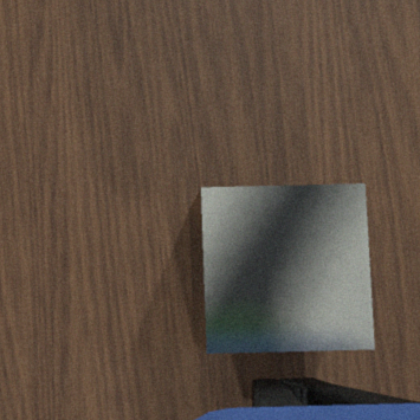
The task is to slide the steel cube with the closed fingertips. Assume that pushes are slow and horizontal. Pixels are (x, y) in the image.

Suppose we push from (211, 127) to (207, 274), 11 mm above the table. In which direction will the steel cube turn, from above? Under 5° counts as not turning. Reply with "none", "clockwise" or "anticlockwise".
anticlockwise
